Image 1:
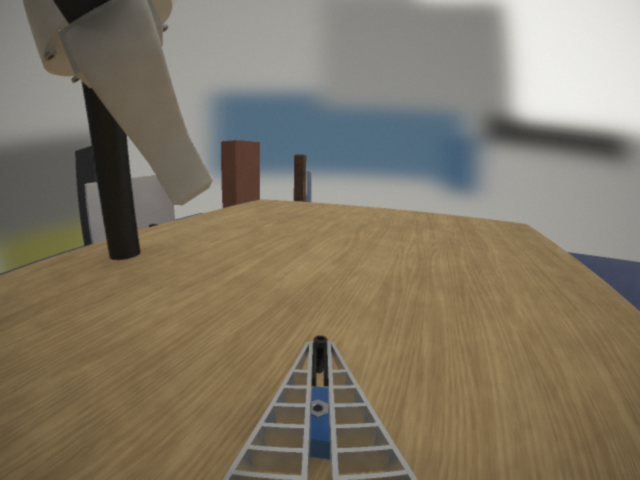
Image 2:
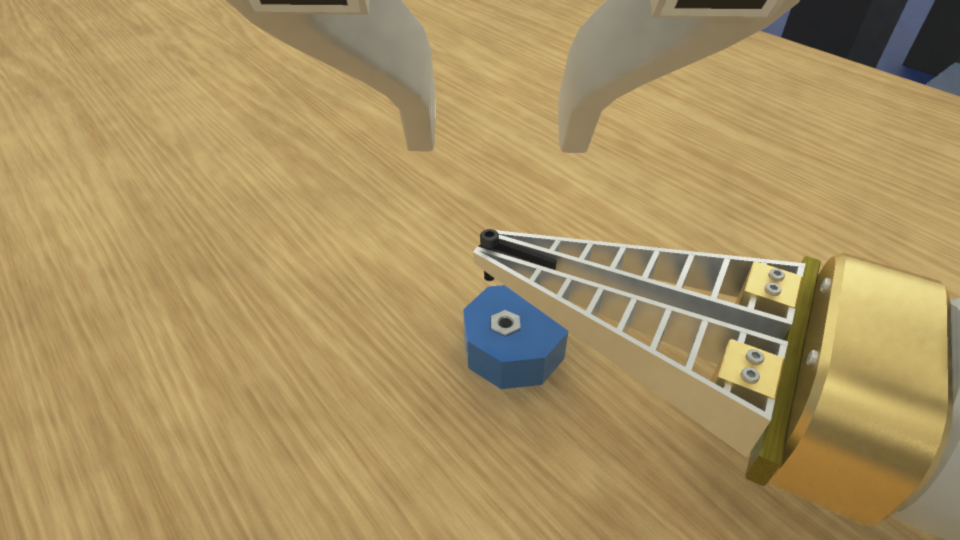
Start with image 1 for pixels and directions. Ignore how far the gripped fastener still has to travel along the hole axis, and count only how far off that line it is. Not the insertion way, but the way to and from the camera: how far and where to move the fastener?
8.5 mm closer to the camera
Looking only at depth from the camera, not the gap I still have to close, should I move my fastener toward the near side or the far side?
Toward the near side.
